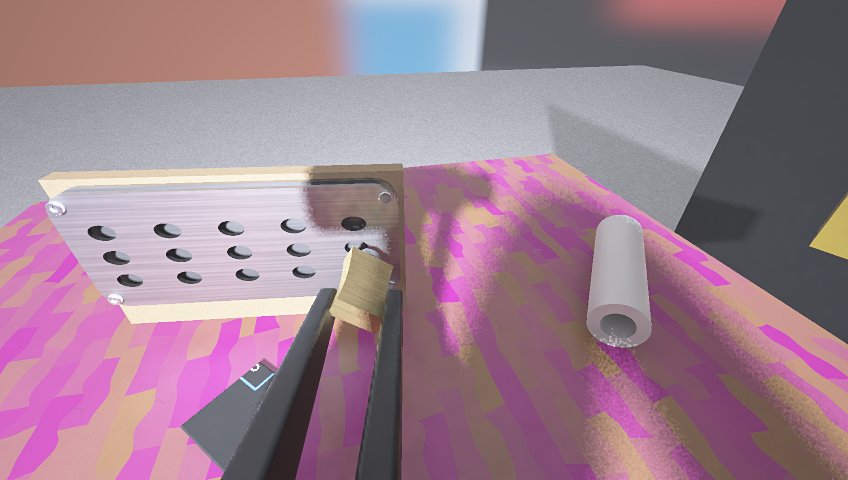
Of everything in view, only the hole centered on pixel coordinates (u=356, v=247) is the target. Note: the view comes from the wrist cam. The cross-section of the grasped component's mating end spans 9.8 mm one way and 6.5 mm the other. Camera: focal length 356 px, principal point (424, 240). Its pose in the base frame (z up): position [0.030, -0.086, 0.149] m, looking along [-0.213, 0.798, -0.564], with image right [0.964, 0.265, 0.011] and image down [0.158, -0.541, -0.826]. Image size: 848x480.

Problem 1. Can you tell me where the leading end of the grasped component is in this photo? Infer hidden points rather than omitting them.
(370, 255)
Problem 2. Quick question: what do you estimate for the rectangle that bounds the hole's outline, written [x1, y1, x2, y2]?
[344, 240, 368, 254]
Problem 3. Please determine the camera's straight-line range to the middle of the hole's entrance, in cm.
17.3 cm
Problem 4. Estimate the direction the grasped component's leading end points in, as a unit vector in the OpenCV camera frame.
[0.01, -0.57, 0.82]
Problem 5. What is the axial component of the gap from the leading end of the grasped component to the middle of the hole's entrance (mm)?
8.3 mm
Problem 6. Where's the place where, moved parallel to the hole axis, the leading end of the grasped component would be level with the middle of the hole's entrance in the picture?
(371, 244)
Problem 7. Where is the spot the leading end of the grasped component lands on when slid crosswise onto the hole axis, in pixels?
(355, 258)
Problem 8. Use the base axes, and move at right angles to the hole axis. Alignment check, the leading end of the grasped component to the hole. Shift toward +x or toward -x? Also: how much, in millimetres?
-x, 6.6 mm
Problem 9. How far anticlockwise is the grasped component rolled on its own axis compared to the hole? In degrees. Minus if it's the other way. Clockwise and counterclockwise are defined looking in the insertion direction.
-32
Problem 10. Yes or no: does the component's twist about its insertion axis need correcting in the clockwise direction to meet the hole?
No
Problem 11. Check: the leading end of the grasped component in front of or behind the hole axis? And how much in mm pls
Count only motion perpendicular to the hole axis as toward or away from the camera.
In front, 2.4 mm
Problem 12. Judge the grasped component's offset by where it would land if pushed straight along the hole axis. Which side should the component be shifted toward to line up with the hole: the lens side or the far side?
the far side
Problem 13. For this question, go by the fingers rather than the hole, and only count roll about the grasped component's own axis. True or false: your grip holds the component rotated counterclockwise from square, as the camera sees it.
False
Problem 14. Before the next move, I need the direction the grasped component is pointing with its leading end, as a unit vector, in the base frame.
[-0.26, 0.97, 0.00]
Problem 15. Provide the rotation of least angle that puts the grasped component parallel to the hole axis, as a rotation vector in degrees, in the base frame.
[0, 0, 6]
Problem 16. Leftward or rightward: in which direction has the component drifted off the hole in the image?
Rightward
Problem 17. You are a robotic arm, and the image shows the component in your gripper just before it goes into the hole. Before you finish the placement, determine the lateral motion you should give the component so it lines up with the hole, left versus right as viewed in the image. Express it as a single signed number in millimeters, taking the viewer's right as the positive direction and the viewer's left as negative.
-6.8 mm
